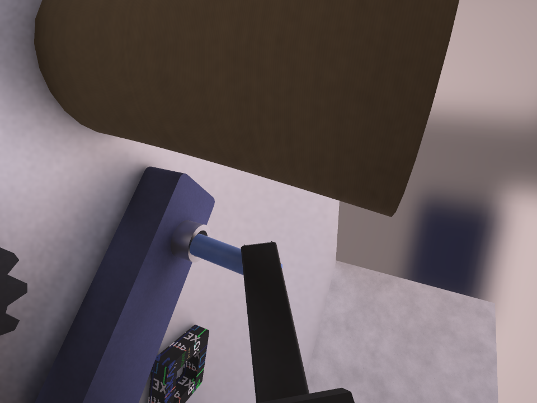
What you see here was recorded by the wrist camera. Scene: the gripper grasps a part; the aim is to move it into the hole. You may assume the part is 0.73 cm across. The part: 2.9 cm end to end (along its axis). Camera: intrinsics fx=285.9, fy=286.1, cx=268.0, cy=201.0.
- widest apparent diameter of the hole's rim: 27 px
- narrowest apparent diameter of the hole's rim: 14 px
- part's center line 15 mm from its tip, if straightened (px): (236, 256)
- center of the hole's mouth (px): (200, 243)
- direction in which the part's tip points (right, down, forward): [-0.91, -0.27, 0.31]

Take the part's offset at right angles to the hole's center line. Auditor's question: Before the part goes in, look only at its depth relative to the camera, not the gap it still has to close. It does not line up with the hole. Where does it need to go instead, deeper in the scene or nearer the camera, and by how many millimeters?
Deeper in the scene, 4.7 mm
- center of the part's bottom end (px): (196, 244)
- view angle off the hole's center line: 60°
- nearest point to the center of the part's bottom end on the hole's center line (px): (203, 244)
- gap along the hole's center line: 0.16 cm

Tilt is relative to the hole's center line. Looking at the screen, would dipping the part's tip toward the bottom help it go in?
Yes

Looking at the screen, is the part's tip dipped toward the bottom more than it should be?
No
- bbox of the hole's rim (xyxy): [191, 230, 207, 256]
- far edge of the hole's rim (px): (206, 245)
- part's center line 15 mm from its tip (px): (236, 259)
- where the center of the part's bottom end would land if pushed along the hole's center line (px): (192, 243)
